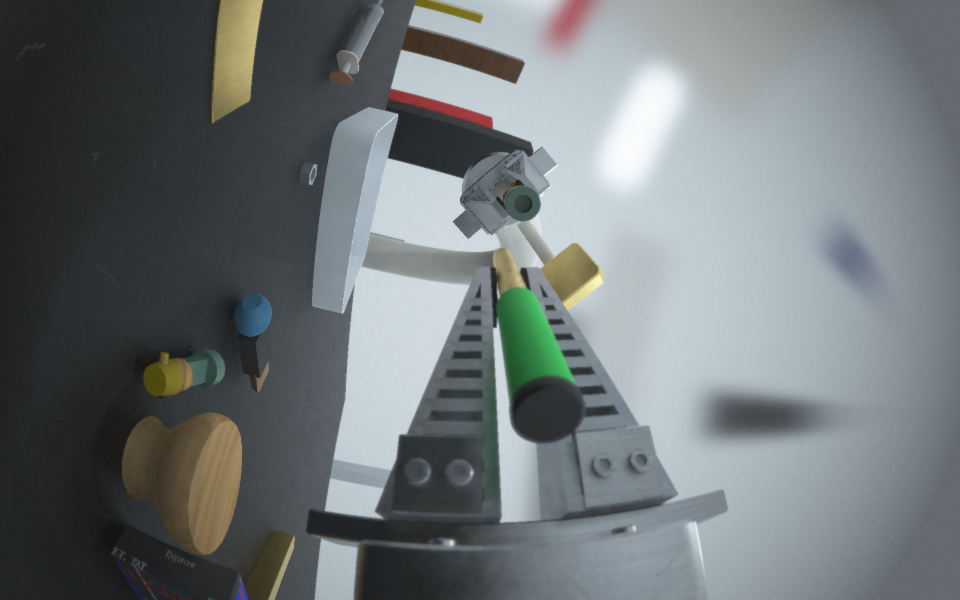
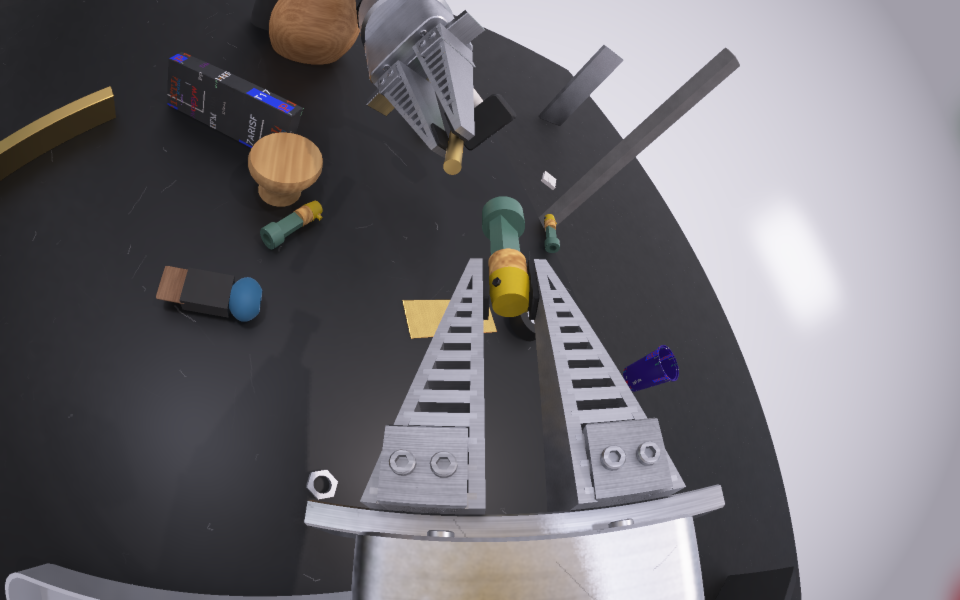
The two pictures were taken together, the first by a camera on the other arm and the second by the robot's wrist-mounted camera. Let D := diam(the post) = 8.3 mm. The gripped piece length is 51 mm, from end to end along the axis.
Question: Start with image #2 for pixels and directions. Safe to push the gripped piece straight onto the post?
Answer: Not yet. Shift the gripped piece 22.3 mm left and 7.8 mm closer to the camera. Then slide it straight on.
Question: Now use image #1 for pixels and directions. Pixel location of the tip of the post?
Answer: (502, 257)
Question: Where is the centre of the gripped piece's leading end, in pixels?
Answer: (523, 204)
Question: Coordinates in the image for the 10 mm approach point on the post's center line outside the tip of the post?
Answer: (501, 252)
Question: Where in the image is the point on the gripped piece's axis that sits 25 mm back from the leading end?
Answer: (517, 200)
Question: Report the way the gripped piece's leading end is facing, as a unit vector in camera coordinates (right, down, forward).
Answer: [0.01, 0.33, -0.94]
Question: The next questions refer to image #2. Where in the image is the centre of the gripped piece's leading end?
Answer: (502, 213)
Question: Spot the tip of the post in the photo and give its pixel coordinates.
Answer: (452, 167)
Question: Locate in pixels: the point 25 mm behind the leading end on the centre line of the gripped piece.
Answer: (505, 252)
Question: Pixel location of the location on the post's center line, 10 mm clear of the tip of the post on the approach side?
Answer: (450, 177)
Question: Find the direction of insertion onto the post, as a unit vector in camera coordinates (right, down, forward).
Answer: [0.00, -0.74, 0.67]
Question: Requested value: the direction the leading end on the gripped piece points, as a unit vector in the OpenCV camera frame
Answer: [-0.01, -0.74, 0.67]
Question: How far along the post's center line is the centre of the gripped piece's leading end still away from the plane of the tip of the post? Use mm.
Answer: 26.5 mm
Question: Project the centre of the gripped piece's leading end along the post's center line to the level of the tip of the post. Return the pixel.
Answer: (499, 182)
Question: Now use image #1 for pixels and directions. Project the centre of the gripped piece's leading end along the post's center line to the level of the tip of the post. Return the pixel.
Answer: (531, 208)
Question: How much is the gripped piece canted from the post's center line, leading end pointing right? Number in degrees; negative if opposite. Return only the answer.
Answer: 0.0
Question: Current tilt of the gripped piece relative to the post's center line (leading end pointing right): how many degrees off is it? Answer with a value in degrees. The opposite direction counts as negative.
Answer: 0.0
